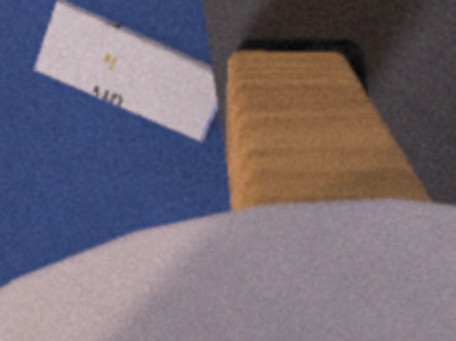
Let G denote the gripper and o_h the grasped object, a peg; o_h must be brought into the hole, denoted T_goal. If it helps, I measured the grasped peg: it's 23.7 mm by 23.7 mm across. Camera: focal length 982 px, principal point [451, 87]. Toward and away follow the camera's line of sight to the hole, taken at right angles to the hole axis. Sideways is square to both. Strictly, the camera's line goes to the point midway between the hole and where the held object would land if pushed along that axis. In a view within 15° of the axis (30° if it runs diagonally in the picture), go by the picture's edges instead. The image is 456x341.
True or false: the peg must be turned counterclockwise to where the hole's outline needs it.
True

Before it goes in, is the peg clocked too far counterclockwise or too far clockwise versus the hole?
clockwise

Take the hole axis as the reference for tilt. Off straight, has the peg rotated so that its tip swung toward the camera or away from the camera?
Away from the camera

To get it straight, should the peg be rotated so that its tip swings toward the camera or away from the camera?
Toward the camera

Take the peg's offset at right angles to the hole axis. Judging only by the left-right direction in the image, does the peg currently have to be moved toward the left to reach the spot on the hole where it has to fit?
No

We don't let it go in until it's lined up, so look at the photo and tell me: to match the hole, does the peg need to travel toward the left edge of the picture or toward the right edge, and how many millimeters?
Toward the right edge, 2.5 mm

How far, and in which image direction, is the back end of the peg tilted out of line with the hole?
10° to the right
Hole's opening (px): [304, 96]
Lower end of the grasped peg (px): [286, 108]
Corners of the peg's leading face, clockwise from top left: [227, 51], [346, 52], [342, 163], [226, 165]
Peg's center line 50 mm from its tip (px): [312, 195]
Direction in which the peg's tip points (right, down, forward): [-0.24, -0.25, 0.94]
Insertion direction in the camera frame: [0.04, -0.48, 0.88]
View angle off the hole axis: 31°
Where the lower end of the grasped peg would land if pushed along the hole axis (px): [292, 95]
